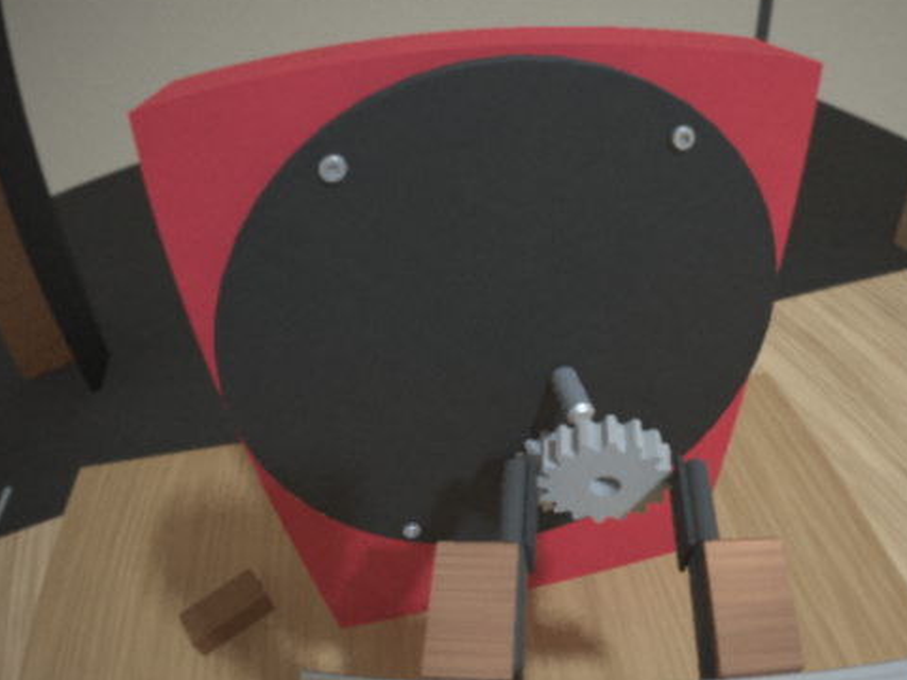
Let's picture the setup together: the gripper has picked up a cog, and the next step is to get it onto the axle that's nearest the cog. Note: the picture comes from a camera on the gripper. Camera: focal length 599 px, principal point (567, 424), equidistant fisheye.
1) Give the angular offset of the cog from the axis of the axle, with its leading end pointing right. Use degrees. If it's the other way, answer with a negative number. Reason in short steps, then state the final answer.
Leading end at (603, 459)
10 mm back along its center line: (605, 495)
If it were straight, that would be at (618, 491)
The difference has a component of 13.8 px left
At about 4.53 px/mm, that's 13.8 / 4.53 = 3.0 mm
Its rear end leans asin(3.0 / 10) = 17° that way, so its leading end points right
Answer: 17
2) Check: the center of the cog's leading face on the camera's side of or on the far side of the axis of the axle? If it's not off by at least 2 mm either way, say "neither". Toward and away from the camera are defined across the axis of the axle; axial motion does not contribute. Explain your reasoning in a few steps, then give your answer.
Leading end at (603, 459), axle at (582, 417)
Gap along the axis ≈ 15.7 mm
Pushed straight on, it lands at (582, 414)
Its miss has a component of 2.7 px towards the camera
Scale that way ≈ 2.74 px/mm
Offset = 2.7 / 2.74 = 1.0 mm
Answer: neither
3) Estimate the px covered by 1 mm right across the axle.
4.0
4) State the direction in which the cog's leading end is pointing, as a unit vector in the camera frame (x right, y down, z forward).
[0.00, -0.76, 0.66]
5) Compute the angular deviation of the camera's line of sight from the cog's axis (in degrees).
53
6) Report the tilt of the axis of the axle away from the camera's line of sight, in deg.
47
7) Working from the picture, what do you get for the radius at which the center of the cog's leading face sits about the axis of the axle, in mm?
1.0
